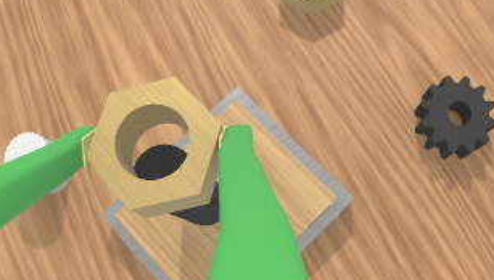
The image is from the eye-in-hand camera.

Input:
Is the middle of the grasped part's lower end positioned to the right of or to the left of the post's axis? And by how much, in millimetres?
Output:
2 mm right
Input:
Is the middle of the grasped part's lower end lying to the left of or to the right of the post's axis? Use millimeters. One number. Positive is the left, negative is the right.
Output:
-2
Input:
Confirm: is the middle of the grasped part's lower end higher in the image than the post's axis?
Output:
Yes
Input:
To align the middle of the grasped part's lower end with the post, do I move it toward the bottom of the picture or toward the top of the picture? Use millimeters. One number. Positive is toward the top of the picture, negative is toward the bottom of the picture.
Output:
-6
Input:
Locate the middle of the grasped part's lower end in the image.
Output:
(166, 157)
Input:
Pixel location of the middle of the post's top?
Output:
(162, 176)
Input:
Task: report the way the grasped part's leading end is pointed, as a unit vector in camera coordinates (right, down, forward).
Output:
[-0.01, 0.37, 0.93]
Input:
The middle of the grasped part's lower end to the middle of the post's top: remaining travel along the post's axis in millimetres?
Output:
3 mm
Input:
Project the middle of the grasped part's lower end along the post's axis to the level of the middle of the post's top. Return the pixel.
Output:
(168, 158)
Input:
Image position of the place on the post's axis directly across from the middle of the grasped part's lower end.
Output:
(160, 174)
